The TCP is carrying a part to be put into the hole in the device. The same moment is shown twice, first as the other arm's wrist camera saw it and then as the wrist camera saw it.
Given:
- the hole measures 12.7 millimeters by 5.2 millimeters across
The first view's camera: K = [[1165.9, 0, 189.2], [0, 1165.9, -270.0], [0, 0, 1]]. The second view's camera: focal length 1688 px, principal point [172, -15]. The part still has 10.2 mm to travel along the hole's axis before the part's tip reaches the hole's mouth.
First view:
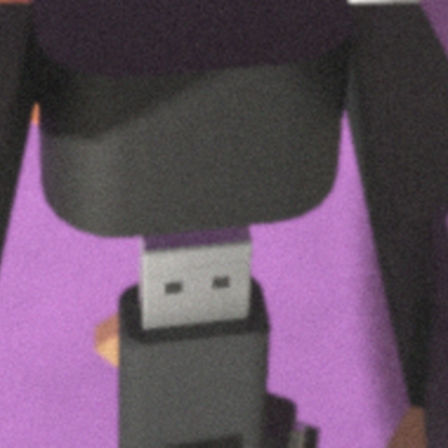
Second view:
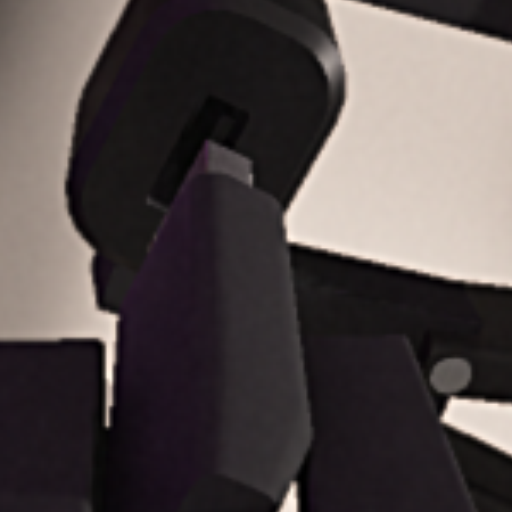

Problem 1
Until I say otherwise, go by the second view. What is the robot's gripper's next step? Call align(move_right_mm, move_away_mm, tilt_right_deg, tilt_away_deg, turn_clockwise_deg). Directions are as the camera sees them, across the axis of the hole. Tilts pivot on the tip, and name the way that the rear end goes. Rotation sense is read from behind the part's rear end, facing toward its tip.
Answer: align(0.0, 0.0, 0, 0, 0)

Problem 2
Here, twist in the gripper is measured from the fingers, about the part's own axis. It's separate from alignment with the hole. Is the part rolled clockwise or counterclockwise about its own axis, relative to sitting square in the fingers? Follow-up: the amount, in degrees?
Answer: Clockwise, 27.4°

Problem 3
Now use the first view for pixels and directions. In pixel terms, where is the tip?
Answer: [195, 231]

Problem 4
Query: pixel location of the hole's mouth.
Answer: [197, 161]

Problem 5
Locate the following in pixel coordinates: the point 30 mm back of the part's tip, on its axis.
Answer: [189, 411]

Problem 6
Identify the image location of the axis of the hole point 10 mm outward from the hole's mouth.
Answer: [195, 229]

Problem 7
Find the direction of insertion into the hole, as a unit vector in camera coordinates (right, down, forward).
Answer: [0.02, -0.91, -0.41]

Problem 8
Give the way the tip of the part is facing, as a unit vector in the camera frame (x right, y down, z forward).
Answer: [0.02, -0.91, -0.42]

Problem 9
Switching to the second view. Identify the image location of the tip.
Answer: [198, 204]

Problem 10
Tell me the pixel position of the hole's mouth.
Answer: [197, 158]

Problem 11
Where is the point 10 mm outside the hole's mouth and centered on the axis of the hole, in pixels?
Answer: [199, 202]

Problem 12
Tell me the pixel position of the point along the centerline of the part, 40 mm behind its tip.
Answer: [203, 455]

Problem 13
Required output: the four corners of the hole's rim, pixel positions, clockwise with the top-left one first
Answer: [203, 91], [252, 114], [192, 223], [144, 201]

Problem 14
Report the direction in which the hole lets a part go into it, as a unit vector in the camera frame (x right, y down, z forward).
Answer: [0.00, -0.30, 0.95]

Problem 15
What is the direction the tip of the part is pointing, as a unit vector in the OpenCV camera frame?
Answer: [0.01, -0.30, 0.95]

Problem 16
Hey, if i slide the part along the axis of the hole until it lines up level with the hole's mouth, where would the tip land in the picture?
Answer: [197, 158]

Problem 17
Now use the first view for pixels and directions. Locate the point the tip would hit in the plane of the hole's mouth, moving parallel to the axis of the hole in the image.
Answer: [198, 161]
